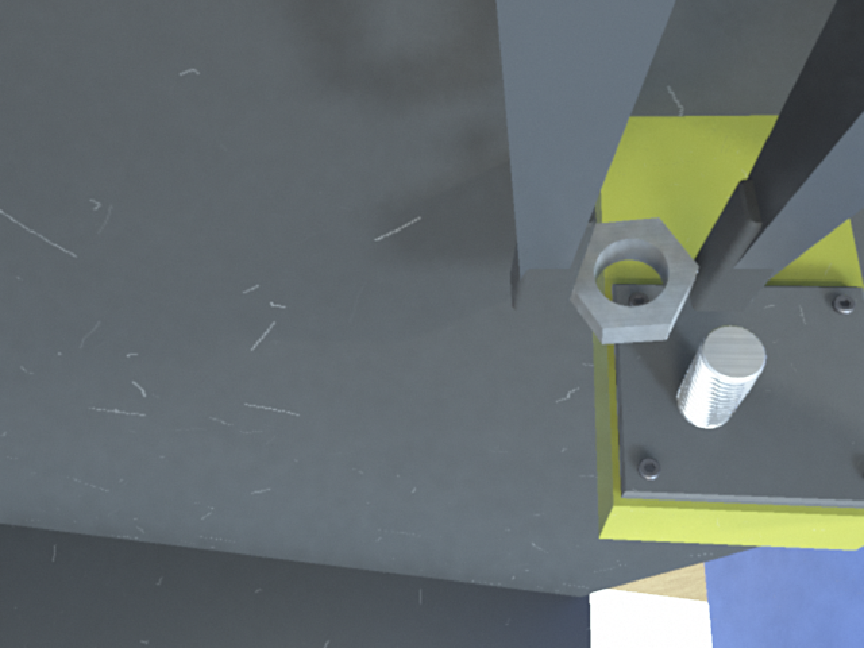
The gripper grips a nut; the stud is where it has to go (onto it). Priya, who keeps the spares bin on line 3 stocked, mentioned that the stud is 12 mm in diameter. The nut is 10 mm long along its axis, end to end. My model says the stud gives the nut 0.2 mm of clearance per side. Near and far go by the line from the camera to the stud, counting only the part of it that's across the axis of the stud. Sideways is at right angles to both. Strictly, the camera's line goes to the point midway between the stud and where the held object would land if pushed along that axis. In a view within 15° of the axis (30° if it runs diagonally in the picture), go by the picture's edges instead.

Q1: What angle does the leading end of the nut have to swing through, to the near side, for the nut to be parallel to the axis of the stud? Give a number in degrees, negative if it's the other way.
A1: 12

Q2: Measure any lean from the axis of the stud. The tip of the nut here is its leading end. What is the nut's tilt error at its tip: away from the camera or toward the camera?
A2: The tip is off by 12° away from the camera.

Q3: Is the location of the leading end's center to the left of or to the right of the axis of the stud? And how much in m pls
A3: left, 0.0213 m

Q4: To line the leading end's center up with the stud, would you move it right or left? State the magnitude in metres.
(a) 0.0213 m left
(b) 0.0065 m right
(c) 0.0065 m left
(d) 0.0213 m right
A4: d
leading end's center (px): (628, 291)
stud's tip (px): (734, 352)
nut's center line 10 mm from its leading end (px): (631, 272)
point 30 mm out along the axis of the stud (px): (782, 267)
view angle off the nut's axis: 19°
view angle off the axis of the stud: 30°
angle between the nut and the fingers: 15°
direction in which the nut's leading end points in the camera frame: [0.20, 0.28, 0.94]

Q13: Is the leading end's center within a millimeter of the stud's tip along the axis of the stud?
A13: no
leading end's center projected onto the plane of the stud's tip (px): (622, 315)
